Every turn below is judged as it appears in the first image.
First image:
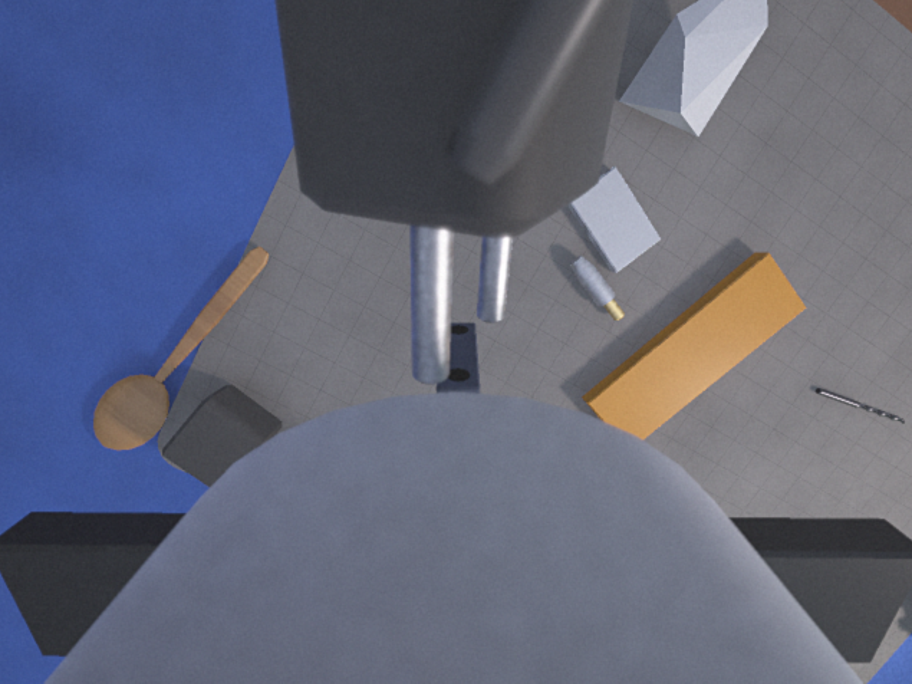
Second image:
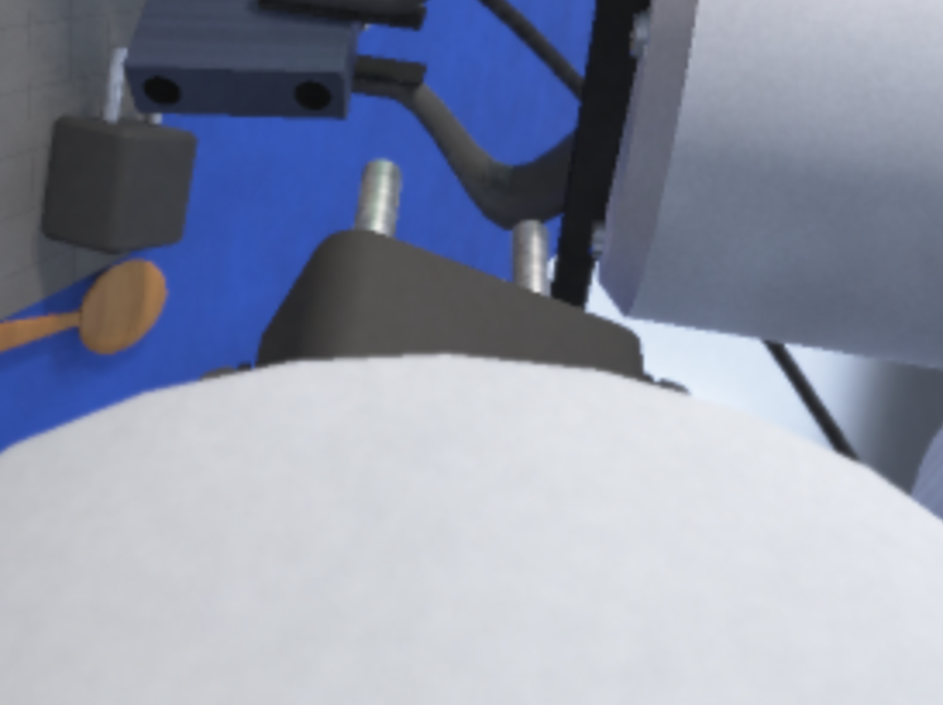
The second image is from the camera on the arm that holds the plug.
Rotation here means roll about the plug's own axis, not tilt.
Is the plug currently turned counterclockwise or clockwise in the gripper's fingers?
Clockwise

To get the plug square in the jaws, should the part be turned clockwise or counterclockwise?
Counterclockwise

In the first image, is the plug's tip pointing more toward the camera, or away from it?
Away
